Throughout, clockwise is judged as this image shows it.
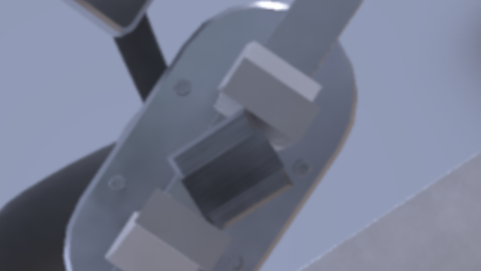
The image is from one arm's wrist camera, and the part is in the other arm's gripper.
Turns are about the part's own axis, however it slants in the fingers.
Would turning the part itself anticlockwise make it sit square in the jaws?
Yes
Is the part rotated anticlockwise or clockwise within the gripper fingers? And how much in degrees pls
Clockwise, 24 deg
